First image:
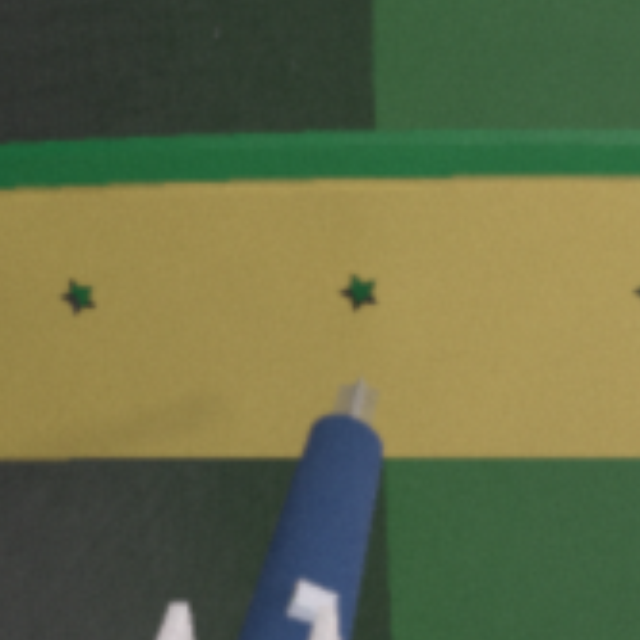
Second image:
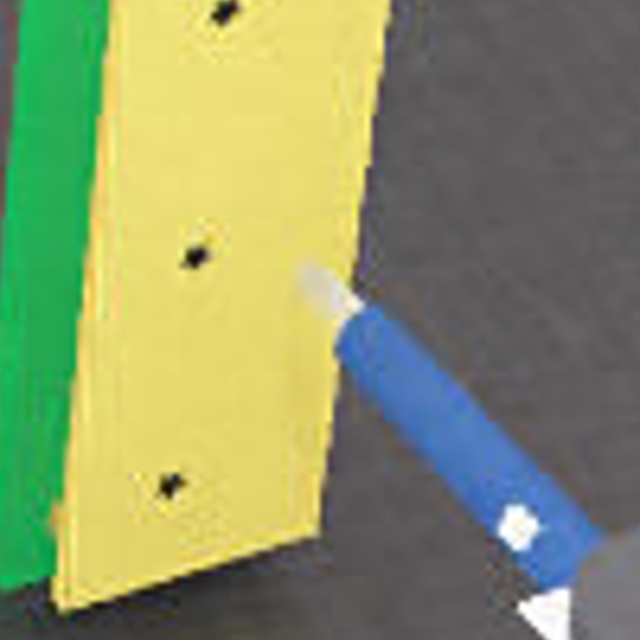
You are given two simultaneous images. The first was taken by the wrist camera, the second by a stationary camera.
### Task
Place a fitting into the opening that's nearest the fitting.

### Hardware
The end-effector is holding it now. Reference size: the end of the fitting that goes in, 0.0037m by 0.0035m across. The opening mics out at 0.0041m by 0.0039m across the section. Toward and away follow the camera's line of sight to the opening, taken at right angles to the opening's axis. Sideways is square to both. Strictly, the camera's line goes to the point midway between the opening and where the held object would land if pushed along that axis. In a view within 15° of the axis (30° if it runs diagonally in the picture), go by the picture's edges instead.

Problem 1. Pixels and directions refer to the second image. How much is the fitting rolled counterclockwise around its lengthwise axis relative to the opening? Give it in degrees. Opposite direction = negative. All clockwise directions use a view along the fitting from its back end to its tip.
-27
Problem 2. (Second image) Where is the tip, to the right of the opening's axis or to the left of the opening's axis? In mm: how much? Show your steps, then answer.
Tip at (303,272), opening at (197,256)
Gap along the axis ≈ 6.4 mm
Pushed straight in, it lands at (267,233)
Its miss has a component of 67.4 px right
Scale that way ≈ 10.88 px/mm
Offset = 67.4 / 10.88 = 6.2 mm
=> 6.2 mm right
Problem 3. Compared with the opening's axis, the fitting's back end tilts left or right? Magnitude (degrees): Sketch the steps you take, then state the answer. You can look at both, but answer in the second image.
Tip at (303,272)
30 mm back along its center line: (479,462)
If it were straight, that would be at (479,462)
The difference has a component of 0.0 px right
At about 11.42 px/mm, that's 0.0 / 11.42 = 0.0 mm
Its back end leans asin(0.0 / 30) = 0° that way
=> 0 deg
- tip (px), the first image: (359,392)
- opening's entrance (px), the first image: (359,292)
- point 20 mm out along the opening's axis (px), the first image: (332,379)
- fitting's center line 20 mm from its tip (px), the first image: (332,496)
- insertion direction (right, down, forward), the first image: [0.00, -0.46, 0.89]
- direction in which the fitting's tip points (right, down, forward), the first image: [0.00, -0.46, 0.89]
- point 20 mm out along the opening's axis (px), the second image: (309,380)
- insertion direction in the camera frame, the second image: [-0.40, -0.60, 0.69]
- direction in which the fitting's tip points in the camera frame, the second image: [-0.40, -0.60, 0.69]
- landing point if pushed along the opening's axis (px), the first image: (367,364)
